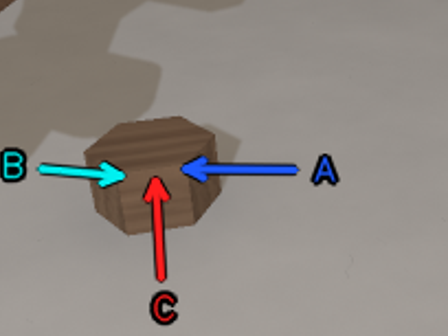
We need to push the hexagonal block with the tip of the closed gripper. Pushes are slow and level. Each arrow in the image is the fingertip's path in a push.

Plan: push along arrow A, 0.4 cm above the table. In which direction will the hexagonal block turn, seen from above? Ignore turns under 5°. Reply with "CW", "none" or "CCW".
CCW
